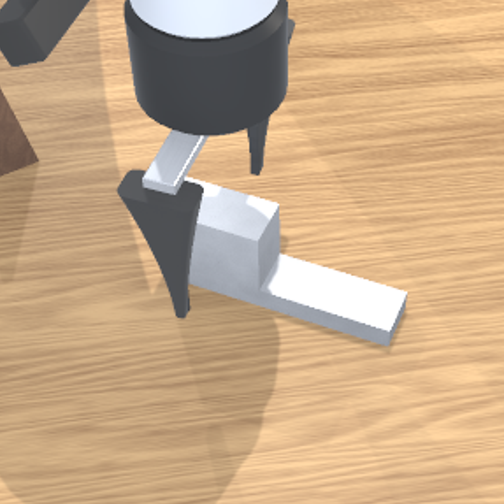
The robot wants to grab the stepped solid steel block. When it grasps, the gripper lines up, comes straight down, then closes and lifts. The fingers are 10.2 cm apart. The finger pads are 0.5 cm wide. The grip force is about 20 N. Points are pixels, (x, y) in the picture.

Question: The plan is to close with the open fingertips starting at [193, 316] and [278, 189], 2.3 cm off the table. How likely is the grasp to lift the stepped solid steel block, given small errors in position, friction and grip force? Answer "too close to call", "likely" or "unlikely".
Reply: likely
